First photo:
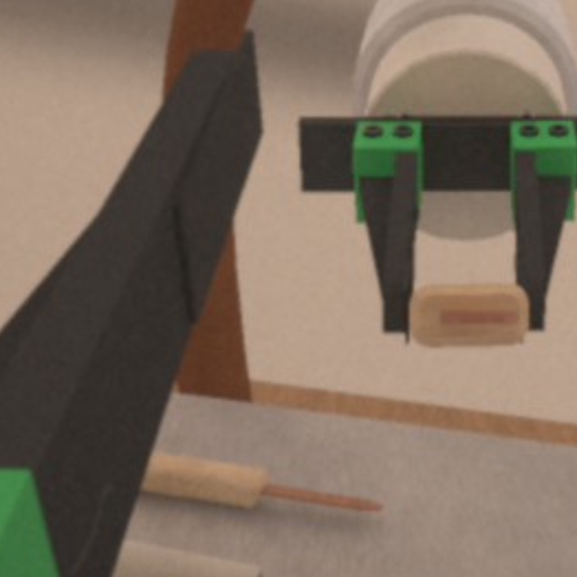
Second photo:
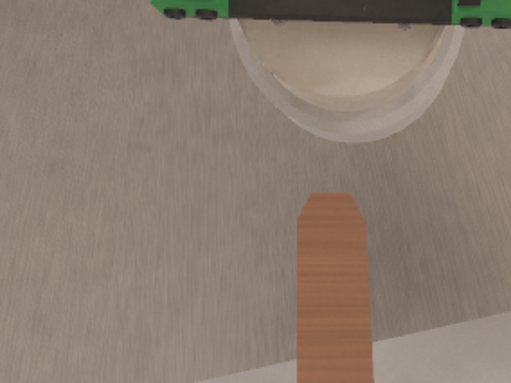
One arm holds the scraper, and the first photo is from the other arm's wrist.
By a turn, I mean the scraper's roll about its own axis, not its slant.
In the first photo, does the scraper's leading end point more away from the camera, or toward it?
Toward
